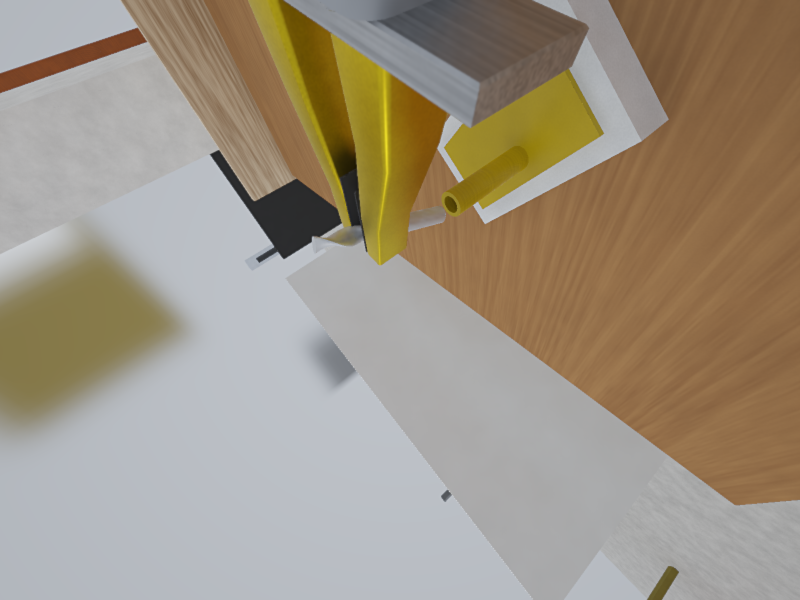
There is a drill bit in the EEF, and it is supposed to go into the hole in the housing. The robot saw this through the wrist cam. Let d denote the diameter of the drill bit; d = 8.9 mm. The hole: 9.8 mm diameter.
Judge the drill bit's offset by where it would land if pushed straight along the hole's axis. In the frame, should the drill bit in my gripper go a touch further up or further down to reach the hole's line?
up
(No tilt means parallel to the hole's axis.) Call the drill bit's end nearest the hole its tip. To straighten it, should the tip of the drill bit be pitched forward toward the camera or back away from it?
The tip should be pitched forward toward the camera.
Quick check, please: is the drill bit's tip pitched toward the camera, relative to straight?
No
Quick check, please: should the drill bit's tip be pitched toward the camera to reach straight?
Yes
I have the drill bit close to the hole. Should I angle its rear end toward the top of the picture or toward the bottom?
Bottom
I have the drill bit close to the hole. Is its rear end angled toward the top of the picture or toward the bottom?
Top
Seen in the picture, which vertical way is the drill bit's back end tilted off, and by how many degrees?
Up, 15.7°
